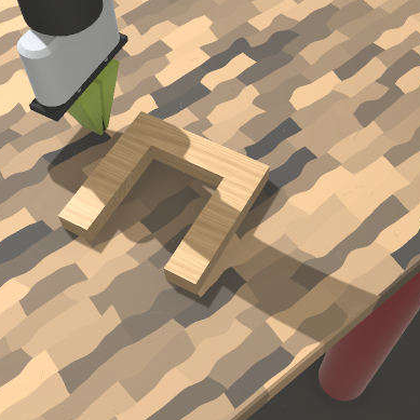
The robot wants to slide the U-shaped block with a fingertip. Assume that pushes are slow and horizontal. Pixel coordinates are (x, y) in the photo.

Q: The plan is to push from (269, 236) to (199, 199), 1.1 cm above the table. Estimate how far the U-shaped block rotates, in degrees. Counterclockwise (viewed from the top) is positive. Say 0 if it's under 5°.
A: 0
